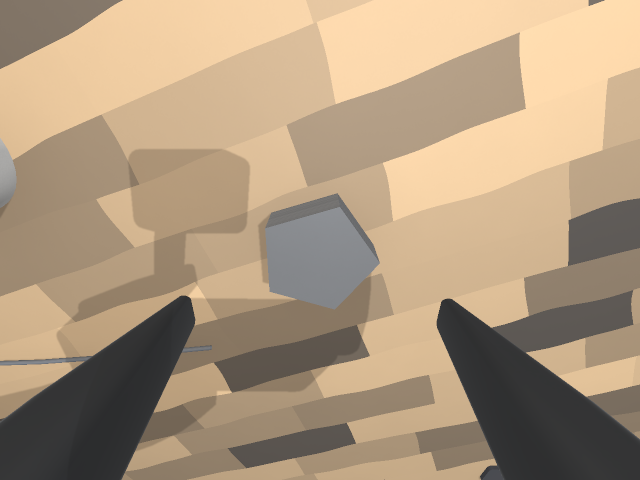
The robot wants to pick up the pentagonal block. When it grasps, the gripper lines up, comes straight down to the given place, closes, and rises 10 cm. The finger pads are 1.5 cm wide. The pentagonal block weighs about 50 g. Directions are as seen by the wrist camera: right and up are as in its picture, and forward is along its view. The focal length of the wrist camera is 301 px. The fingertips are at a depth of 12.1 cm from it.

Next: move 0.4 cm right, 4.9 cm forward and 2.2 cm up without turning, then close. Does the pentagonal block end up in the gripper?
Yes.

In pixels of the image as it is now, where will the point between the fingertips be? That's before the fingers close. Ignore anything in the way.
[324, 251]
